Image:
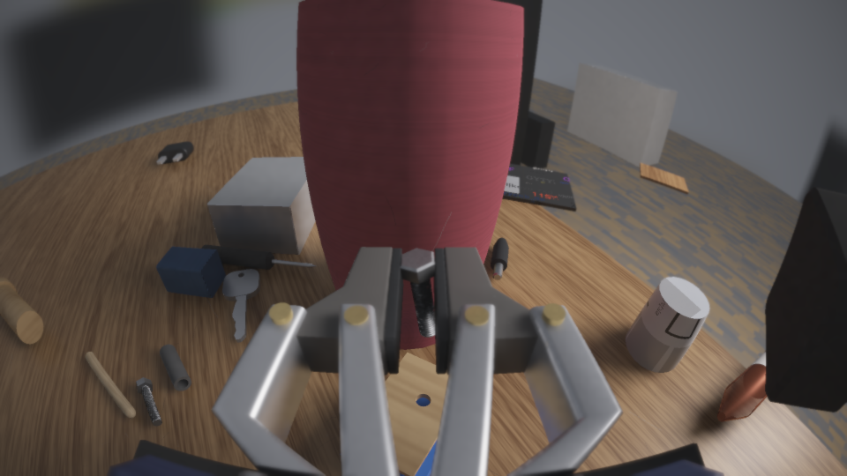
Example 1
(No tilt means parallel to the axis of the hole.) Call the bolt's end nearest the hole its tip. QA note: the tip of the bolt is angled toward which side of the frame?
Right
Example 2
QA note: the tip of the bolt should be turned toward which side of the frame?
Left
